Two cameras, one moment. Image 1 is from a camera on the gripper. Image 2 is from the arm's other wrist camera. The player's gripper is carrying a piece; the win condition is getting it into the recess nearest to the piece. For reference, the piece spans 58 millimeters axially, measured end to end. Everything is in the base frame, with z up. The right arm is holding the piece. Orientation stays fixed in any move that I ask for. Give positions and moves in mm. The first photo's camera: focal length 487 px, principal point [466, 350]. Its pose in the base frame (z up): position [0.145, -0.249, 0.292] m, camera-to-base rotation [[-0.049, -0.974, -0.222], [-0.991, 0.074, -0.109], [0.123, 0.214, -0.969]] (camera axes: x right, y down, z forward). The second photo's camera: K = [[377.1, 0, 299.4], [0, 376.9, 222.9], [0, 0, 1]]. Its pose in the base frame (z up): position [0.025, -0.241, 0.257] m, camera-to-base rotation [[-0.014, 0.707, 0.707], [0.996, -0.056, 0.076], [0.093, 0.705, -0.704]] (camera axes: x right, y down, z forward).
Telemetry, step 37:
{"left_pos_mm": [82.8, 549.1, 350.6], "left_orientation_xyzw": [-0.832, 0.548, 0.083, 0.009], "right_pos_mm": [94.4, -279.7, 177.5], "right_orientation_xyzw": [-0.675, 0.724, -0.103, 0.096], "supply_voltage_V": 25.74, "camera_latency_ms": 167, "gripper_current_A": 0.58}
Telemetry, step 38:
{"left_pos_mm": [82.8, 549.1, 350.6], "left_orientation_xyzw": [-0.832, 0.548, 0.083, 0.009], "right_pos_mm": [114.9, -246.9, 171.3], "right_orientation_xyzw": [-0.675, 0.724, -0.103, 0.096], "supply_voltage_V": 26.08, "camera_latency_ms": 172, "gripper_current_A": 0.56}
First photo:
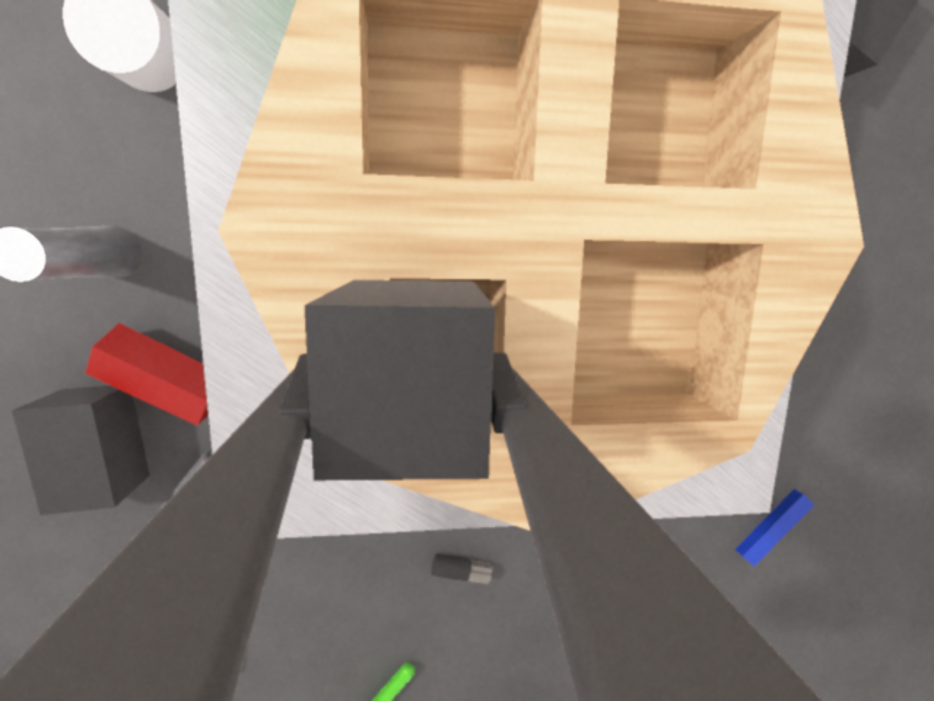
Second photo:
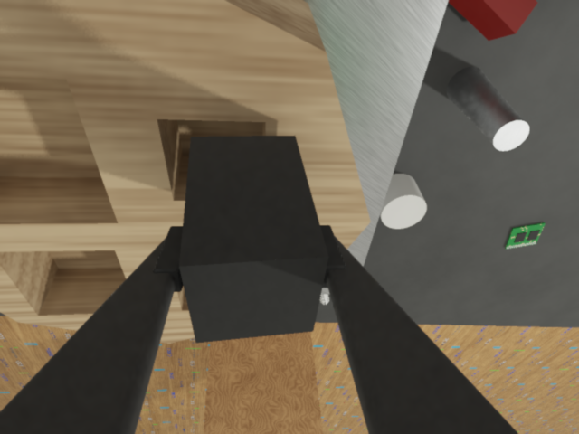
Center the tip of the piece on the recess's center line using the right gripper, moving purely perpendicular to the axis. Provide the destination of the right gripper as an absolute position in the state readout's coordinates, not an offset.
[113.4, -258.2, 171.3]

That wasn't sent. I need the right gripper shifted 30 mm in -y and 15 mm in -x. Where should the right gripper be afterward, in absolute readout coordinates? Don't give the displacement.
[99.9, -276.9, 171.3]

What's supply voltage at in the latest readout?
26.08 V
